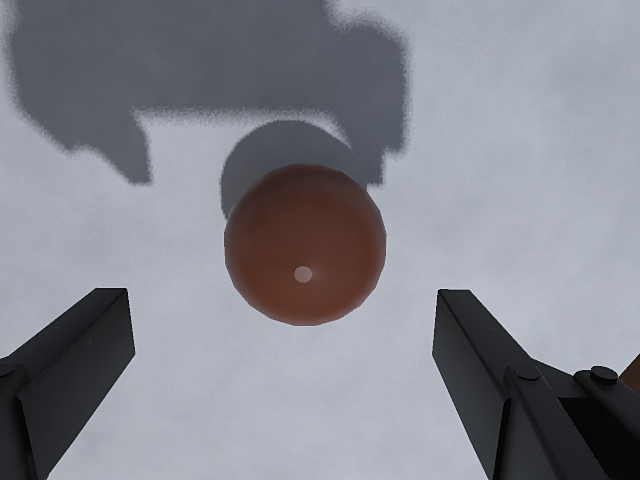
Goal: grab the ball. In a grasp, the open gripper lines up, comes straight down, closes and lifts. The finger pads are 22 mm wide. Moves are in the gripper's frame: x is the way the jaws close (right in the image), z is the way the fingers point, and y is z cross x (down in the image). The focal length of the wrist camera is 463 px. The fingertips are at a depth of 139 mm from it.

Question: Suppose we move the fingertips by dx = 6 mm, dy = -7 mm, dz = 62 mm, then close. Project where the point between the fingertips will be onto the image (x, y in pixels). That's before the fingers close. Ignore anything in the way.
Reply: (306, 240)

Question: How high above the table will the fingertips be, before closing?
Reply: 37 mm

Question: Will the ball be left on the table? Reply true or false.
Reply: false

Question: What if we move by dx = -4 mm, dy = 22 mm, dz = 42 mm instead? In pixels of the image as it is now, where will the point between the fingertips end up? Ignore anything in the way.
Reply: (282, 323)

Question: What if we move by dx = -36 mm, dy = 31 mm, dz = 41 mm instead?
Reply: (203, 344)
